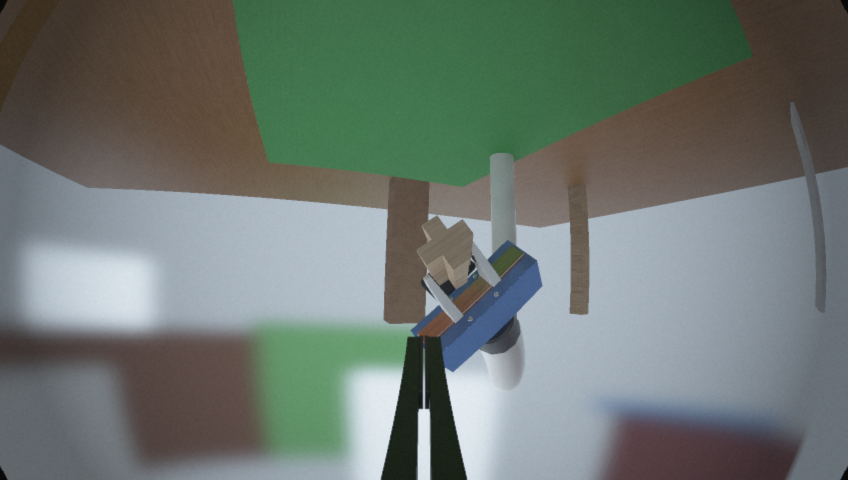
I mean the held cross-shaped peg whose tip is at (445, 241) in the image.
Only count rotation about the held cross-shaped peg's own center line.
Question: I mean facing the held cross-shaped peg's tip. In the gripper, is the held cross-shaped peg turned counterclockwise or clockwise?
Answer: clockwise
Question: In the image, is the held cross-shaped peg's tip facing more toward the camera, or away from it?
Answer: toward
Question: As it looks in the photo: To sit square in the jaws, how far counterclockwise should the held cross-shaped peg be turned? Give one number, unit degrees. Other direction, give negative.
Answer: +9
